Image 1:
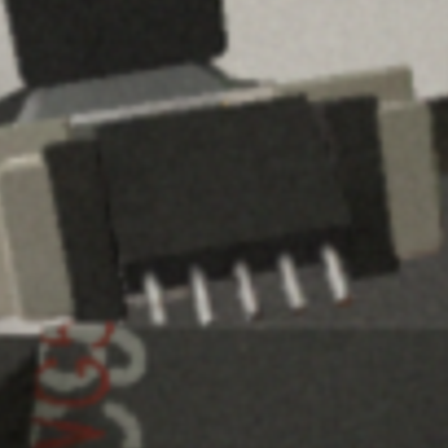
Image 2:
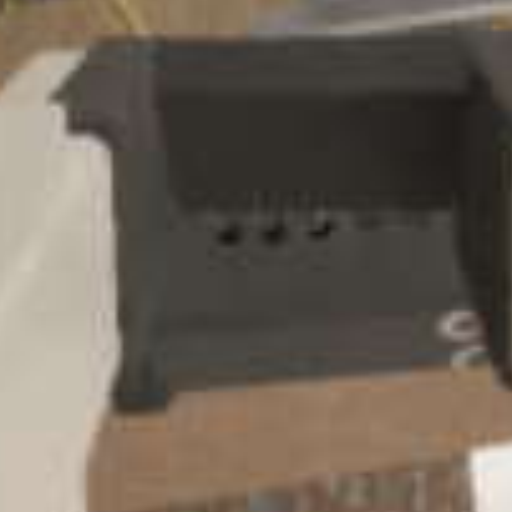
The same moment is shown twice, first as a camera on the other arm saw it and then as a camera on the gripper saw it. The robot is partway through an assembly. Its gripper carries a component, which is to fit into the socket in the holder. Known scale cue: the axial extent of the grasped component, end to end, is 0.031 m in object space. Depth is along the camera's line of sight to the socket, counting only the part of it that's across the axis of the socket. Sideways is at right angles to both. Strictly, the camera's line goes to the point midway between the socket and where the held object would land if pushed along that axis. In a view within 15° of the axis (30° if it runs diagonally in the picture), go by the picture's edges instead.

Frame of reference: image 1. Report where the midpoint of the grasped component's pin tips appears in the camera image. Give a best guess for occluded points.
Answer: [255, 318]
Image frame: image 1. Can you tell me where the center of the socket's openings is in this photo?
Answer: [260, 343]
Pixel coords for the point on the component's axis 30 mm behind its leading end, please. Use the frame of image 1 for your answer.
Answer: [202, 132]
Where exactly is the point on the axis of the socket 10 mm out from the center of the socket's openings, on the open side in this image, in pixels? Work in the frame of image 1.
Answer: [260, 268]
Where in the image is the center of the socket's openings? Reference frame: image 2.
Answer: [318, 226]
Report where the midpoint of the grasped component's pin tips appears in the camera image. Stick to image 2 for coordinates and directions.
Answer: [314, 221]
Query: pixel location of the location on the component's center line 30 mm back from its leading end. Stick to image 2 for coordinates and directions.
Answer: [312, 71]
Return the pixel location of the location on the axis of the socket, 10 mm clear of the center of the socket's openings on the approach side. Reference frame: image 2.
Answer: [297, 179]
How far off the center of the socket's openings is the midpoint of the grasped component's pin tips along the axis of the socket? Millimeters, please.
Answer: 4.8 mm
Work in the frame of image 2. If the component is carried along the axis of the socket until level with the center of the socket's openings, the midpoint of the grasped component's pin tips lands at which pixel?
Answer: [324, 243]
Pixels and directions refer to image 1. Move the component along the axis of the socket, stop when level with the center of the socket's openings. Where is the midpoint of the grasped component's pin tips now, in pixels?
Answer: [255, 355]
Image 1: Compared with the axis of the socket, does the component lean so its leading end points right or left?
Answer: right
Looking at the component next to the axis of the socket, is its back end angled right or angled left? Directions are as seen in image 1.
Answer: left
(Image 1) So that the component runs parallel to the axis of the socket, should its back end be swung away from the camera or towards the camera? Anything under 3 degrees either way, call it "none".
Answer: towards
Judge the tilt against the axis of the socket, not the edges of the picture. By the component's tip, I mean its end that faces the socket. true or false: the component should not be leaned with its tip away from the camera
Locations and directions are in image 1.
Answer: false
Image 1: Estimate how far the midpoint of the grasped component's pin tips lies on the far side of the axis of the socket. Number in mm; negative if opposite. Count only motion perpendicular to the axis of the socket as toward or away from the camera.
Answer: 2.2
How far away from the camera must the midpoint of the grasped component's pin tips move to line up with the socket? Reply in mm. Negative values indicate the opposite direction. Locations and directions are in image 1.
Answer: -2.2
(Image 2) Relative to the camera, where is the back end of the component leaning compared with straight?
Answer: Toward the camera
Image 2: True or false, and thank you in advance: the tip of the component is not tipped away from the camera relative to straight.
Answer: False
